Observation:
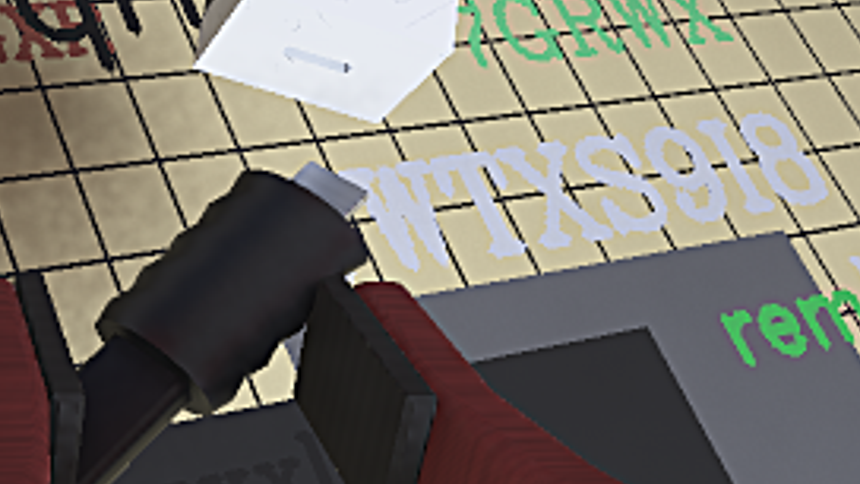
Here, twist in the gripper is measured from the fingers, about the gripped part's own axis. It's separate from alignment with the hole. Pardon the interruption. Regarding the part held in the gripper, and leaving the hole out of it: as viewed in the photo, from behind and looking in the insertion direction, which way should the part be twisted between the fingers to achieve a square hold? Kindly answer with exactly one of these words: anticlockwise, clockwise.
clockwise
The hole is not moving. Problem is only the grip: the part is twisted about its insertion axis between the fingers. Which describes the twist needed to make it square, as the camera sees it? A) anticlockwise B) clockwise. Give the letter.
B
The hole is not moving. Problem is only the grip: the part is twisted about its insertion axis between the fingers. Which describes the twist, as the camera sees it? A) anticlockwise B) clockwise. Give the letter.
A
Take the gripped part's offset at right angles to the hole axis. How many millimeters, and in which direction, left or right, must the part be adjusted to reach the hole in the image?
3 mm, left
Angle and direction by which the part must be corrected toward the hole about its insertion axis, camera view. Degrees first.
28° clockwise
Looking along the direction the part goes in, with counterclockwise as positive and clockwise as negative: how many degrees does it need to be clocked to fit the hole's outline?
-28°
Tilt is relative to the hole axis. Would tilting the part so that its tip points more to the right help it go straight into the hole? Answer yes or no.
no
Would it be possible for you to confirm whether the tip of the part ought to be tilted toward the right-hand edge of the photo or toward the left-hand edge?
It ought to be tilted toward the left-hand edge.
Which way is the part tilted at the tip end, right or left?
Right
